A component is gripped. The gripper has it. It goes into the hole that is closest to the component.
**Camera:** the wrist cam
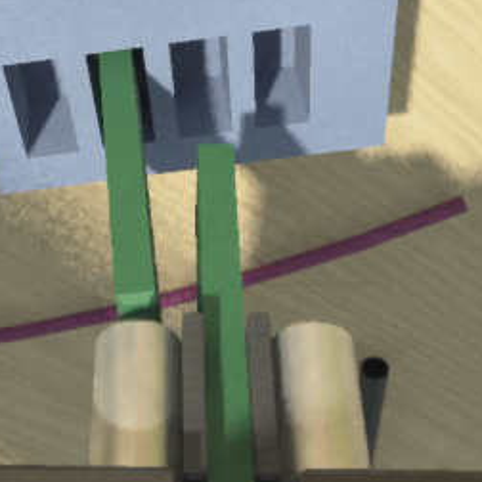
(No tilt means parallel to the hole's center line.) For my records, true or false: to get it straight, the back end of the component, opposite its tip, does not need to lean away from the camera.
True

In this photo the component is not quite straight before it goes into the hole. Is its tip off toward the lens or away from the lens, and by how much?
Toward the lens, 2°

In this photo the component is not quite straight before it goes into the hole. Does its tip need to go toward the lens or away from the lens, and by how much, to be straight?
Away from the lens, 2°

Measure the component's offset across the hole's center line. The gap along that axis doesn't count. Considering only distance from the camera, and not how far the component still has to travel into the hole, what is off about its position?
It is too far from the camera

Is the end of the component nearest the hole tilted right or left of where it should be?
right

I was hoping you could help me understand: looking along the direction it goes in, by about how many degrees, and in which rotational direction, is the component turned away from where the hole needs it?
5° clockwise
